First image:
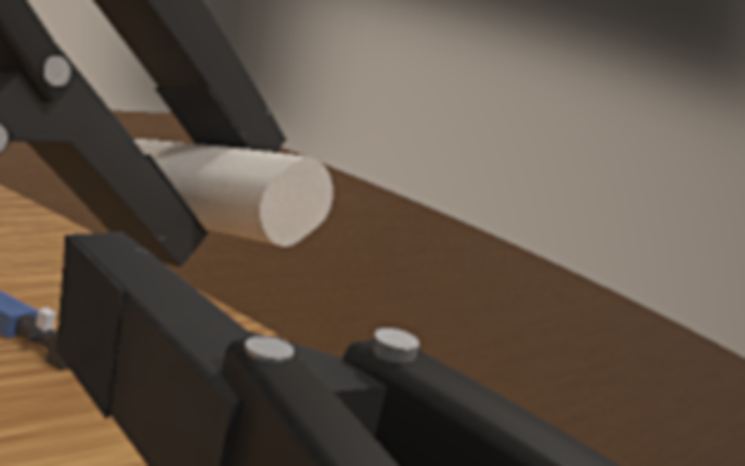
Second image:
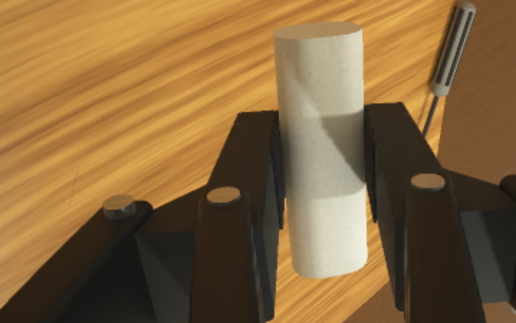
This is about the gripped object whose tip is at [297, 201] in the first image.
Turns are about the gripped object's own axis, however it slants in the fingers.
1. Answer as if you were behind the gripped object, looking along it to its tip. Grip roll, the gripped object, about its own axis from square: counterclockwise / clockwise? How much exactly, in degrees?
Counterclockwise, 13 degrees

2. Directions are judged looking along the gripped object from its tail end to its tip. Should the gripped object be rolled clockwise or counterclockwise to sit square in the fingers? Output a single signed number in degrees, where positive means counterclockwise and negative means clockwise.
-13

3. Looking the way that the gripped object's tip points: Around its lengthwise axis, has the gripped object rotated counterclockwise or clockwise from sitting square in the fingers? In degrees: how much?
Counterclockwise, 13 degrees

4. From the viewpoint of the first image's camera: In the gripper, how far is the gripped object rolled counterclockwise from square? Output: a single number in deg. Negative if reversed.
-13
